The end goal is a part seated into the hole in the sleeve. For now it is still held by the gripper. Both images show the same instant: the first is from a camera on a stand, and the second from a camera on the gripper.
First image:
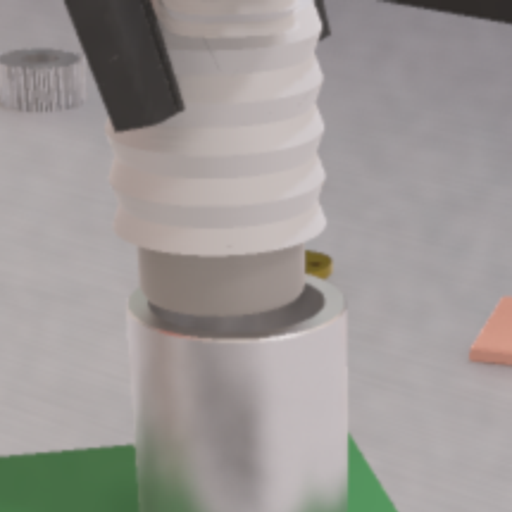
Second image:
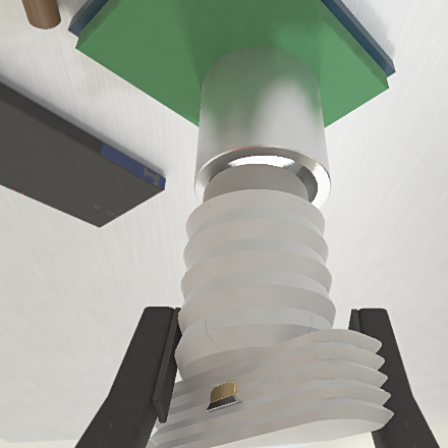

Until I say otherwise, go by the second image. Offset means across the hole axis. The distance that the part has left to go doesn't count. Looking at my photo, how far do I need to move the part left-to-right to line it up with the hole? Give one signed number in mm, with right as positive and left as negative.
+2.2 mm
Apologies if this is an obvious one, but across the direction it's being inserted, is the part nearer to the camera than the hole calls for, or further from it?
nearer
